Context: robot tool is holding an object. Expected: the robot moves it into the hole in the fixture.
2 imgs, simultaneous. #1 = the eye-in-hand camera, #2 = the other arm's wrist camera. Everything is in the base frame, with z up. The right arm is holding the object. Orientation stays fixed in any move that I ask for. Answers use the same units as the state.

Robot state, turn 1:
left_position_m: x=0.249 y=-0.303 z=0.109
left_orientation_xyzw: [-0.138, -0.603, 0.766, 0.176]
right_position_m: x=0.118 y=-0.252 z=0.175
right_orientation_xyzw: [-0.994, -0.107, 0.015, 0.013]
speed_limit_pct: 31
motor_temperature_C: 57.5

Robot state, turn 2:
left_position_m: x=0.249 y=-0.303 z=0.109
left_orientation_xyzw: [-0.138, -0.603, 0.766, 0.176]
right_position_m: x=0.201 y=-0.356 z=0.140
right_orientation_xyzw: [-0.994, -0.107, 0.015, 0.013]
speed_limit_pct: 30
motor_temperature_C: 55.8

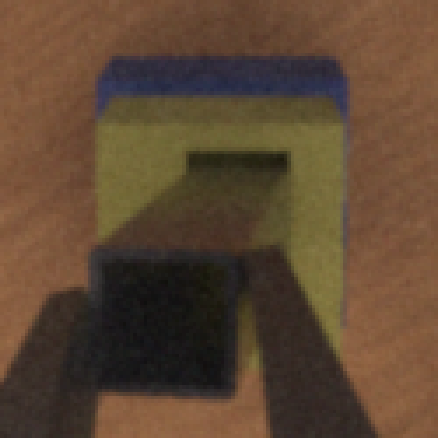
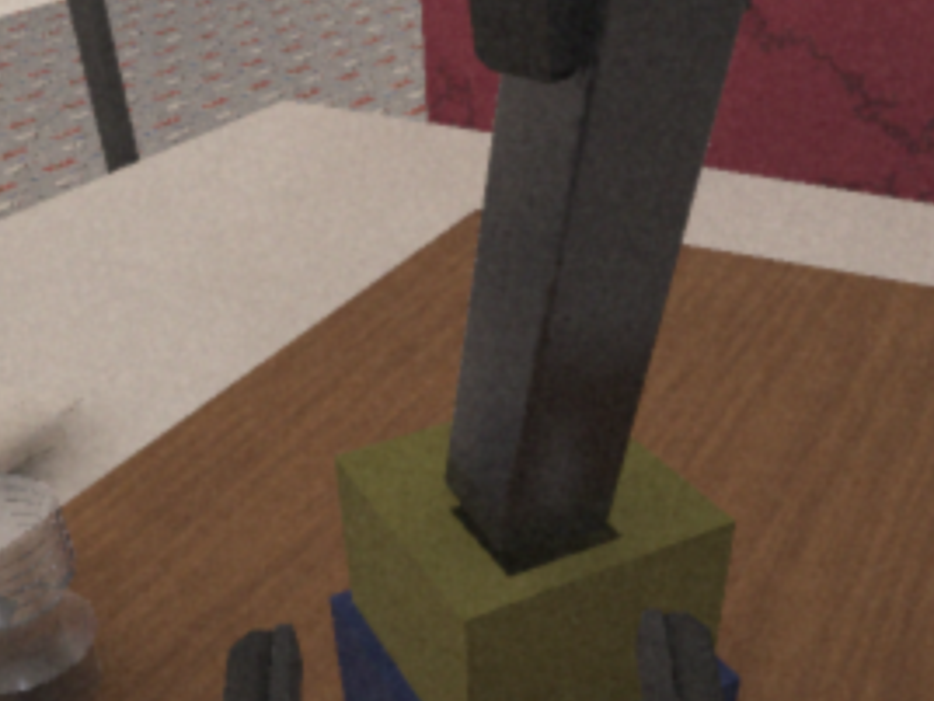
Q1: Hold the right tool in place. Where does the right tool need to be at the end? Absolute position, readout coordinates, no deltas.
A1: x=0.201 y=-0.356 z=0.140
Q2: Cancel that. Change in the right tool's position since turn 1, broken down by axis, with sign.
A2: x=0.083 y=-0.104 z=-0.035
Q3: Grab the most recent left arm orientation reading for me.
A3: [-0.138, -0.603, 0.766, 0.176]
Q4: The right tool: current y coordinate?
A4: -0.356 m
